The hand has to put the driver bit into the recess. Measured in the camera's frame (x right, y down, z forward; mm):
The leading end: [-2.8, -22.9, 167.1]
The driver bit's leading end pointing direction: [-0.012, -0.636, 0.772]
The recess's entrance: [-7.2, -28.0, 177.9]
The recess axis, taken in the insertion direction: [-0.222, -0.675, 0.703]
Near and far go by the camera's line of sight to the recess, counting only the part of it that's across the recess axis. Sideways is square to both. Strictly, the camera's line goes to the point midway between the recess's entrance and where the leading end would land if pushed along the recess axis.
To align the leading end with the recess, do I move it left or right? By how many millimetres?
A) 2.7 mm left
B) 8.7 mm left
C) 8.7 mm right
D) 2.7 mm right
A

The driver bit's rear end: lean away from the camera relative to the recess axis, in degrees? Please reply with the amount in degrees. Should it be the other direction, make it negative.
-7.4

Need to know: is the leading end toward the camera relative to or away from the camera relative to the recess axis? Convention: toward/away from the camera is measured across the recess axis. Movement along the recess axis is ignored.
toward

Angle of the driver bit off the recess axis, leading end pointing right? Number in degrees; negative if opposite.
10.6
